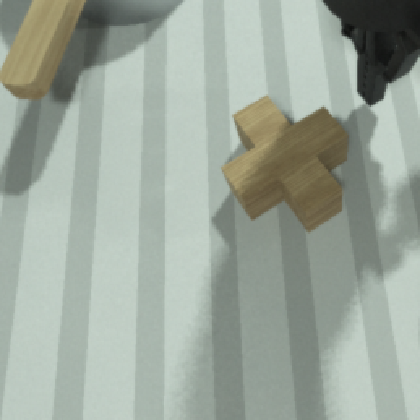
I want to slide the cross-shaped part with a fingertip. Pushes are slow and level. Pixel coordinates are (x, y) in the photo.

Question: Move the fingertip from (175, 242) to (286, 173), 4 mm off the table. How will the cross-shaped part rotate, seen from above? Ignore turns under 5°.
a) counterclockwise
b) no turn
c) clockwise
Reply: b
